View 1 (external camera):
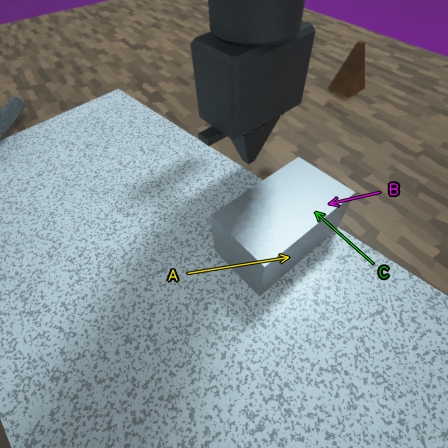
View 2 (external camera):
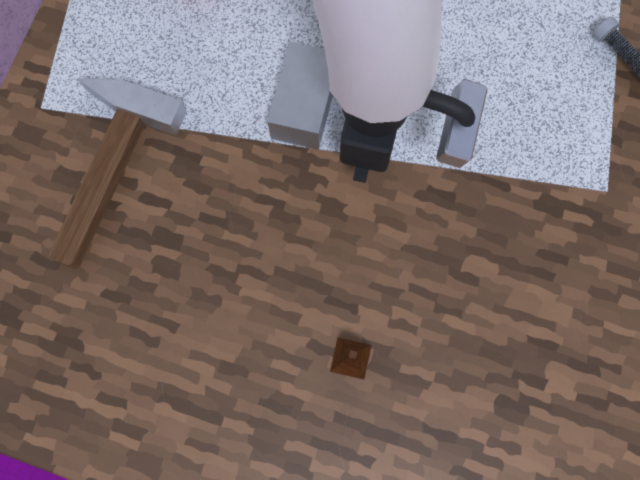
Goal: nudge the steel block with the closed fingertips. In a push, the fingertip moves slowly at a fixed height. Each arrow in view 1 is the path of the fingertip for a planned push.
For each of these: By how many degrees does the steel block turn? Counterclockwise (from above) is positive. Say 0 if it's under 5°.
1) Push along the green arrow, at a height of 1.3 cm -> 27
